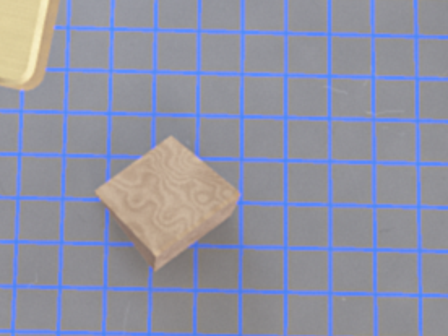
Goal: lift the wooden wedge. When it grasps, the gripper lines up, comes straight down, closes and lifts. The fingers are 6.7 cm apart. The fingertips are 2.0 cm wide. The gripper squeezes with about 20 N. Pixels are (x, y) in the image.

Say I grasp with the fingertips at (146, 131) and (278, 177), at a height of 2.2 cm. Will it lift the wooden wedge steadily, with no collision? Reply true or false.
false
